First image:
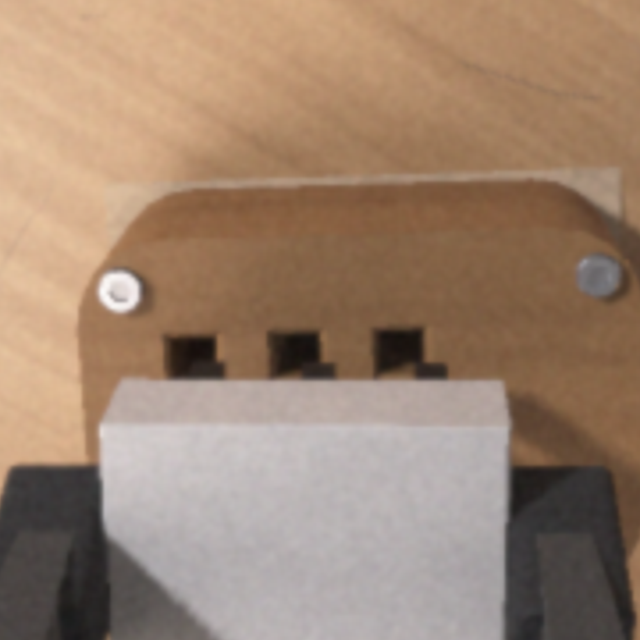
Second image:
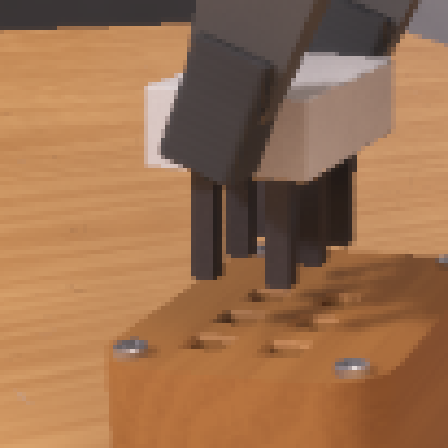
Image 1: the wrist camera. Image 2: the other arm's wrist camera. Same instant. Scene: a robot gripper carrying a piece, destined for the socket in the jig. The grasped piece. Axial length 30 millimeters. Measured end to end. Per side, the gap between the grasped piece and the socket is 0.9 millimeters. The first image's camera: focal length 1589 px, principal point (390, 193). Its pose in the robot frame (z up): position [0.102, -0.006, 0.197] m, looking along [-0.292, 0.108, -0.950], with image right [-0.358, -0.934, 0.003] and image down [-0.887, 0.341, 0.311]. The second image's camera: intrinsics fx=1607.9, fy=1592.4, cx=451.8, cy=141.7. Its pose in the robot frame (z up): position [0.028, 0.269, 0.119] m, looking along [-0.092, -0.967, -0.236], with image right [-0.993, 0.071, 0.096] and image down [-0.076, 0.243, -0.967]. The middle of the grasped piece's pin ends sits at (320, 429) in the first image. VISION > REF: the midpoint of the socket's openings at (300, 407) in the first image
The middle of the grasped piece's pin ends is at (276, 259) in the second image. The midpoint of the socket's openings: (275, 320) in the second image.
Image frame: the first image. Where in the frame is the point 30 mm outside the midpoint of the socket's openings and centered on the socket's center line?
(282, 511)

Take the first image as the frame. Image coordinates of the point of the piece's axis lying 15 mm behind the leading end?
(314, 486)

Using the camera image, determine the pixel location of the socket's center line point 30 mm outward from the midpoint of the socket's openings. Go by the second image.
(269, 132)

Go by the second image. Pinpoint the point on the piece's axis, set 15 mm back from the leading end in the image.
(276, 166)

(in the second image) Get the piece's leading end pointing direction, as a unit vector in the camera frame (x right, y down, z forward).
[-0.02, 0.98, 0.22]

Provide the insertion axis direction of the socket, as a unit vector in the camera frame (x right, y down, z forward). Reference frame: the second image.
[0.01, 0.98, 0.21]

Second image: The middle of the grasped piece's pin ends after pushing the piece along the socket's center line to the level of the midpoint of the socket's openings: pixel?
(278, 314)

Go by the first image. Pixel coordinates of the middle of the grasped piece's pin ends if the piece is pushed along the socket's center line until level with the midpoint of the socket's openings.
(323, 401)

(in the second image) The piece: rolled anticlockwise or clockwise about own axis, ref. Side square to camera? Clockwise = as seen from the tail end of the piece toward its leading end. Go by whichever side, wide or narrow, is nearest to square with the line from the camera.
Clockwise

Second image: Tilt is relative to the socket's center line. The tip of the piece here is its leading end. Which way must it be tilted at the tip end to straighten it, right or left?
right

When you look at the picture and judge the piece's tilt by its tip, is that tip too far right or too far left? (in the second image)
The tip is too far left.

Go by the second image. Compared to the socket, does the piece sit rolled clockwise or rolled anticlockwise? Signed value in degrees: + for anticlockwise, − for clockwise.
-2

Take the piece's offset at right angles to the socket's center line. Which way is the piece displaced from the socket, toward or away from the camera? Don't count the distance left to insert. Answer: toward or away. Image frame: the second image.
away

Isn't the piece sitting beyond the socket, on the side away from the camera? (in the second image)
Yes

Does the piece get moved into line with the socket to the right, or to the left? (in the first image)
left

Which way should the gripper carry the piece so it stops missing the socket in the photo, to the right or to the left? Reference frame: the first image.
It should carry it to the left.
